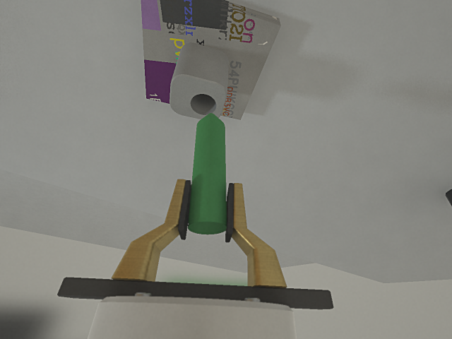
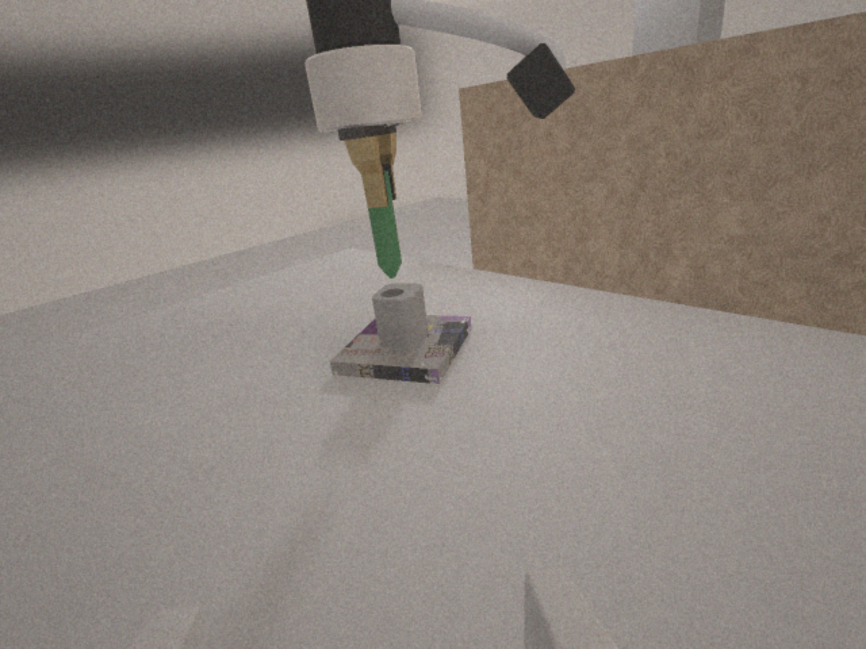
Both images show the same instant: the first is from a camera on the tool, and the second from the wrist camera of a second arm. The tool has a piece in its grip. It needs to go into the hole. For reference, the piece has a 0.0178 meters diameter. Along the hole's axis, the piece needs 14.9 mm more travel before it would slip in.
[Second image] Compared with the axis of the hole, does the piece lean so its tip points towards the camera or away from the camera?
away
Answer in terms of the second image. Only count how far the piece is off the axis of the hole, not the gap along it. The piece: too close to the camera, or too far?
Too close
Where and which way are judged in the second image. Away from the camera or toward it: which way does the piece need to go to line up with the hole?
away
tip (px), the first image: x=211, y=116
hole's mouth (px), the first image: x=203, y=104
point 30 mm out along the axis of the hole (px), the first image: x=198, y=136
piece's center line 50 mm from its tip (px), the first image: x=209, y=181
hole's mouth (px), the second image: x=392, y=292
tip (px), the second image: x=392, y=277
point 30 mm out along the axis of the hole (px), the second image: x=386, y=255
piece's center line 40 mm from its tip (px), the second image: x=383, y=224
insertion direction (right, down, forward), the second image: [0.11, 0.91, 0.41]
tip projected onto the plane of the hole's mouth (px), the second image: x=395, y=295
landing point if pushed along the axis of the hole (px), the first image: x=212, y=101
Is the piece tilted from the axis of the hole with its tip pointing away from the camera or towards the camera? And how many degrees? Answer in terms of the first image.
away, 1 degree
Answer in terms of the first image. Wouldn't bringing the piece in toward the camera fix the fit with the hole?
No
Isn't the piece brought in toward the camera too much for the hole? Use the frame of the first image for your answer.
Yes
